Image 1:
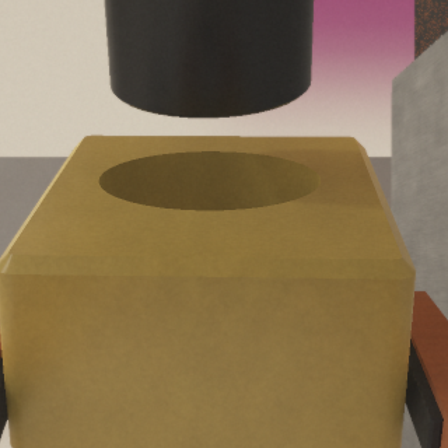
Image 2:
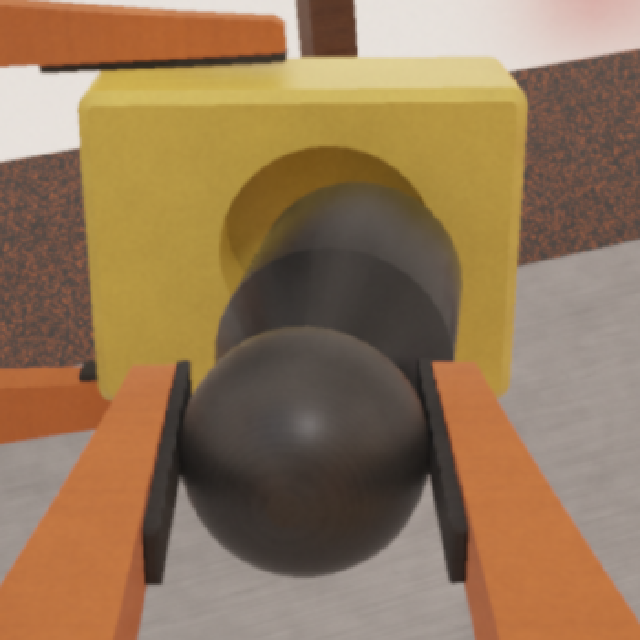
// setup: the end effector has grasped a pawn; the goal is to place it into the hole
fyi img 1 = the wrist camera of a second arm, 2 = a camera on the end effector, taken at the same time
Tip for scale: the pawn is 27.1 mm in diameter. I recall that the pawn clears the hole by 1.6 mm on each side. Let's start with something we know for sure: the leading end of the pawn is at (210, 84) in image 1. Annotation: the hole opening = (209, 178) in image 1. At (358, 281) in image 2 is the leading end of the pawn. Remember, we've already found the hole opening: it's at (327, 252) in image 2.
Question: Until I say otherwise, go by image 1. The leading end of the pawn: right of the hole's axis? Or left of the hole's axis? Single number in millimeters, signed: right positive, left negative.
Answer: 0.1

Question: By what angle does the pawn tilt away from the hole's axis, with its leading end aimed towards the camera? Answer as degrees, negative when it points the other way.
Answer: -8

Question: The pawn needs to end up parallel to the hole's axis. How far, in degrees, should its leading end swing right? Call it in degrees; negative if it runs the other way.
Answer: -1

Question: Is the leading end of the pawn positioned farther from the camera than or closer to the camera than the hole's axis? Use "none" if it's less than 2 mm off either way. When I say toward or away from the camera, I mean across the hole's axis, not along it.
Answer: Farther
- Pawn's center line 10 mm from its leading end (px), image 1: (209, 9)
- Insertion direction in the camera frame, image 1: [0.01, 0.92, 0.40]
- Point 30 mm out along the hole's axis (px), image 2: (332, 333)
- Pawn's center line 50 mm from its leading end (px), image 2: (305, 448)
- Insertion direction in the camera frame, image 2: [0.01, -0.41, 0.91]
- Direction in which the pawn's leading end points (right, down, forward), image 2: [0.15, -0.40, 0.91]
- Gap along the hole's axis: 11.9 mm
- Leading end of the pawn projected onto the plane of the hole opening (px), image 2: (355, 252)
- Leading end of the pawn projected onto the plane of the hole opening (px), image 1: (210, 170)

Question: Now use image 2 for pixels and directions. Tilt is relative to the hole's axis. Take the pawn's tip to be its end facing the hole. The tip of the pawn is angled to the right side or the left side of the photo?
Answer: It is angled to the right side.
